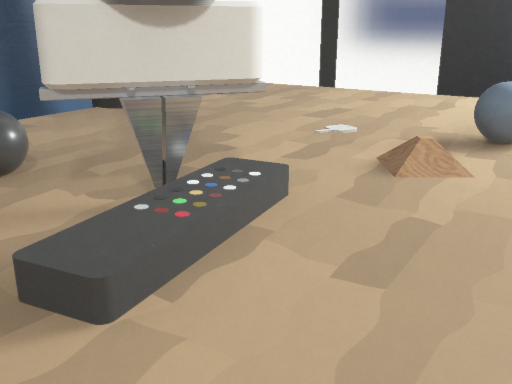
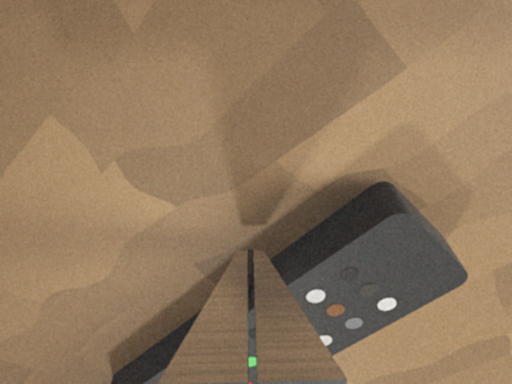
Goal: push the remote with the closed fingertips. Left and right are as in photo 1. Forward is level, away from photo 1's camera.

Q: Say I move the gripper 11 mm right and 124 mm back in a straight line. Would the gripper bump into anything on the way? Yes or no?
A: Yes
